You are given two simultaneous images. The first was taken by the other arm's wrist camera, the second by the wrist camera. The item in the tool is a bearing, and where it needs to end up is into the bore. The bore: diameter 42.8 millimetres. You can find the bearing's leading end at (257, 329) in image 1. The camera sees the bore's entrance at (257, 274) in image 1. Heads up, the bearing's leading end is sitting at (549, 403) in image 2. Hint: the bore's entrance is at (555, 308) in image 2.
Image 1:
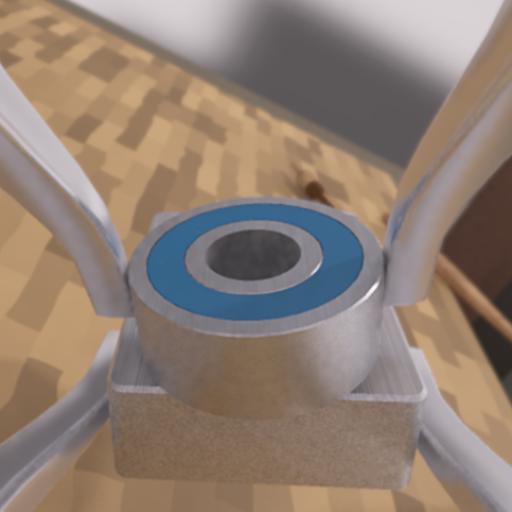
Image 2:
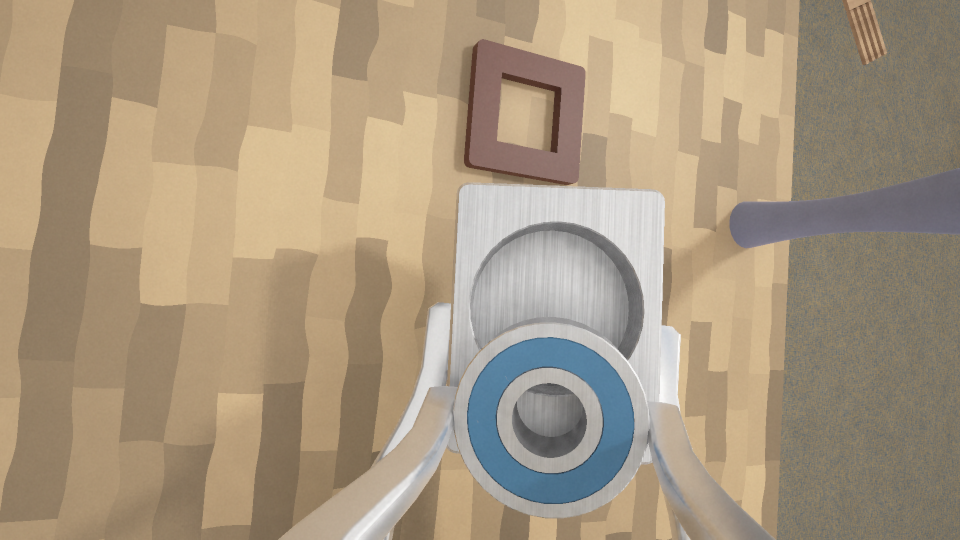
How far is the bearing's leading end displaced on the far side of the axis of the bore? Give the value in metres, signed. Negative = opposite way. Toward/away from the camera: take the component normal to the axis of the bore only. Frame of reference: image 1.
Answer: -0.0231
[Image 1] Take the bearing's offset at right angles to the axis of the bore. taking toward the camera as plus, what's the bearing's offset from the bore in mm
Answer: +23.1 mm
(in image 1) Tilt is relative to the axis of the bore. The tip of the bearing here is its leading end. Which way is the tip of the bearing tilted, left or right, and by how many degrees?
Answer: Right, 5 degrees
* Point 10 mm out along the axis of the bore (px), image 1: (259, 232)
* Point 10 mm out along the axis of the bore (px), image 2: (559, 308)
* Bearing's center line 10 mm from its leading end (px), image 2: (549, 413)
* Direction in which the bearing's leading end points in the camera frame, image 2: [0.13, 0.02, 0.99]
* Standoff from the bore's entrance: 0.0023 m
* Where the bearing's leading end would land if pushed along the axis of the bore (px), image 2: (549, 402)
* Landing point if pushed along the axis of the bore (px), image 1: (257, 340)
